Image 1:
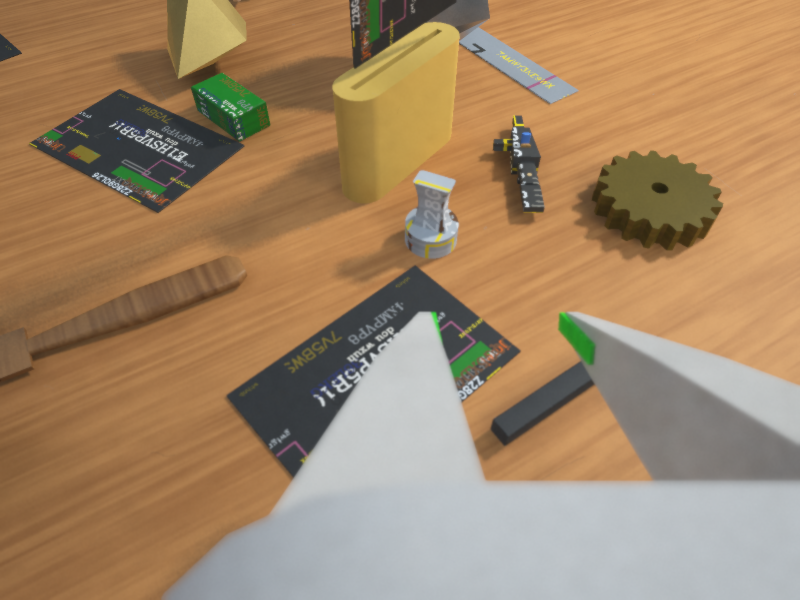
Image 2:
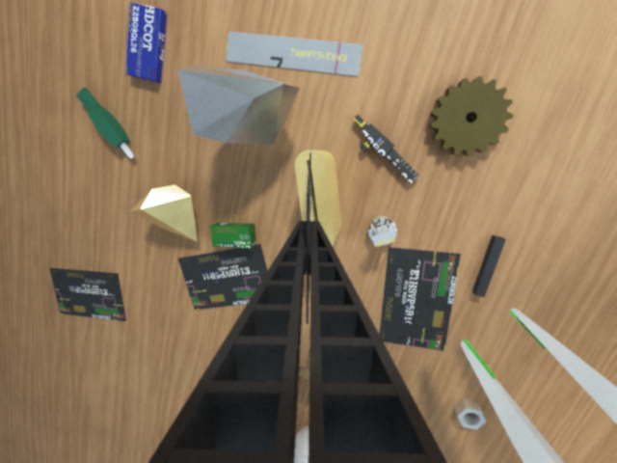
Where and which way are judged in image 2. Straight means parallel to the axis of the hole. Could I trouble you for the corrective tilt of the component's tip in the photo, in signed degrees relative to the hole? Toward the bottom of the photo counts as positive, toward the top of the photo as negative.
+9°

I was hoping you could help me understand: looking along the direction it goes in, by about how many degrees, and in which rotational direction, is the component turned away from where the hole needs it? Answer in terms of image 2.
9° clockwise

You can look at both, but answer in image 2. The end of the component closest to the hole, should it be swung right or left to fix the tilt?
It should be swung right.

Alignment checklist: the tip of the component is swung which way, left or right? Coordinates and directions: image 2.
left

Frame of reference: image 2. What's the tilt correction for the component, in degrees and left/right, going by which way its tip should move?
11° right

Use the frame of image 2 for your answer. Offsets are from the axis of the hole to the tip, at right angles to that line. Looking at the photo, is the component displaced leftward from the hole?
Yes

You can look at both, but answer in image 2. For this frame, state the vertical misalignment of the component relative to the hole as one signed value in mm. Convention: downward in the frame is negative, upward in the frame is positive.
+5.4 mm

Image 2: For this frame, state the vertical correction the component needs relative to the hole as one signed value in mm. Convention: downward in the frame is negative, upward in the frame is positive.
-5.4 mm

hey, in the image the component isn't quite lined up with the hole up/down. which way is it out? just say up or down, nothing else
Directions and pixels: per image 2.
up
